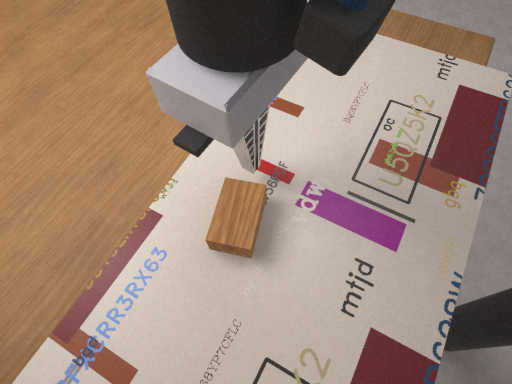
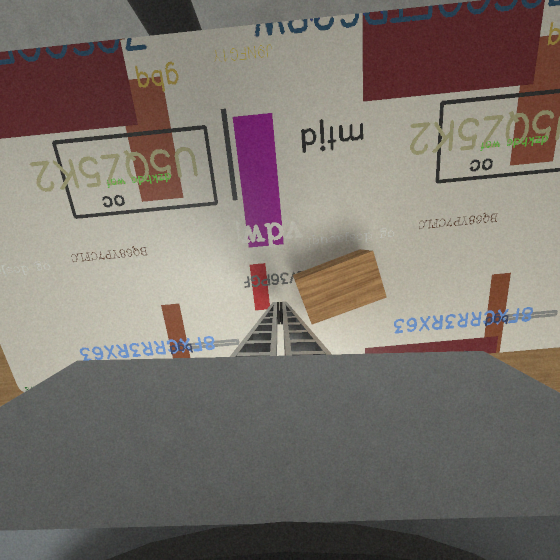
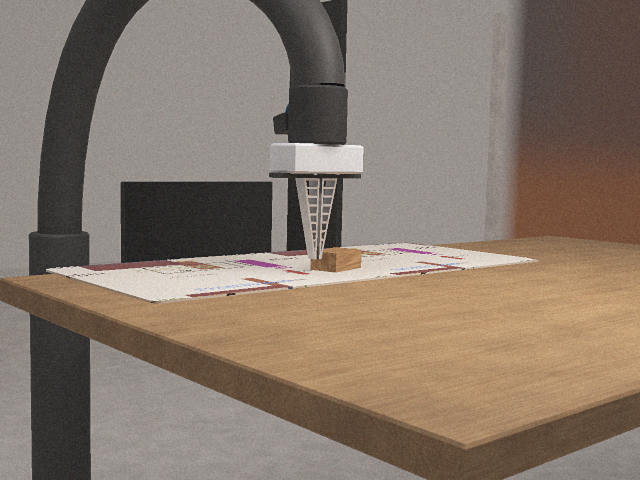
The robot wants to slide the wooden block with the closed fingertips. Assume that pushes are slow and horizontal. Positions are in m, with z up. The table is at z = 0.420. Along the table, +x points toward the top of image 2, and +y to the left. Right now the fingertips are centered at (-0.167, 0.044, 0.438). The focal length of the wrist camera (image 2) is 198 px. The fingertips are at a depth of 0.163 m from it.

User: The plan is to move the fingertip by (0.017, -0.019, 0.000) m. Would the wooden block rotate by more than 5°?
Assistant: Yes
